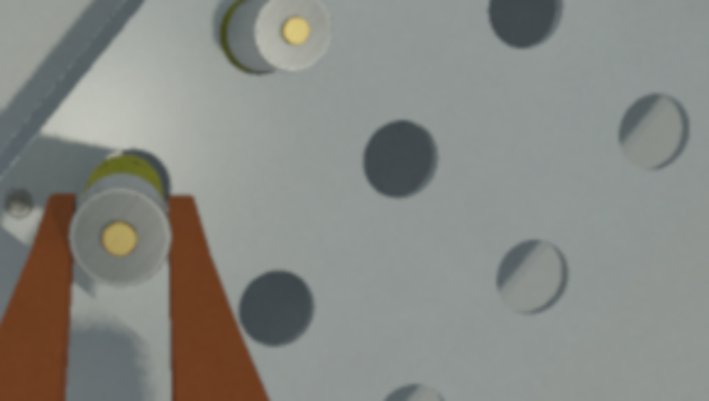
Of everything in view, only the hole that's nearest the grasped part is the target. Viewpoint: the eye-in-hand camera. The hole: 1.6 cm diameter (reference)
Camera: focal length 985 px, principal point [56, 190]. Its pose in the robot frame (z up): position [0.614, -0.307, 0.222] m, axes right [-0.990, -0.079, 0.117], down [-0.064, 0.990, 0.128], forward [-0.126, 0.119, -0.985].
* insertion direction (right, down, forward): [-0.12, -0.13, 0.98]

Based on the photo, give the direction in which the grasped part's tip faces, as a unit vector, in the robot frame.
[-0.20, -0.01, -0.98]
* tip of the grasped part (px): [124, 191]

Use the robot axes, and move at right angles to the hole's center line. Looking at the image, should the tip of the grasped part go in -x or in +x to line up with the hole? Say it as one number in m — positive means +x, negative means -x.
-0.0027
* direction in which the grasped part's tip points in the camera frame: [0.08, -0.13, 0.99]

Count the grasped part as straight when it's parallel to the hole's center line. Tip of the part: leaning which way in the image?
Right
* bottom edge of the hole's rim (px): [131, 229]
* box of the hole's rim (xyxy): [91, 148, 171, 229]
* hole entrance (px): [131, 189]
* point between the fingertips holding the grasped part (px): [121, 205]
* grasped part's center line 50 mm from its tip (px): [119, 237]
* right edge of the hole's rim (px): [171, 188]

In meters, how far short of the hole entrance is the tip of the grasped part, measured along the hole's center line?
Unclear when looking along the axis: probably 0.0000 to 0.0120 m. A side view would settle it.
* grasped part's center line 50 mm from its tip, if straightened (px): [190, 238]

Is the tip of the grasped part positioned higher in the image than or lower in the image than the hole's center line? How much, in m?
higher, 0.0003 m
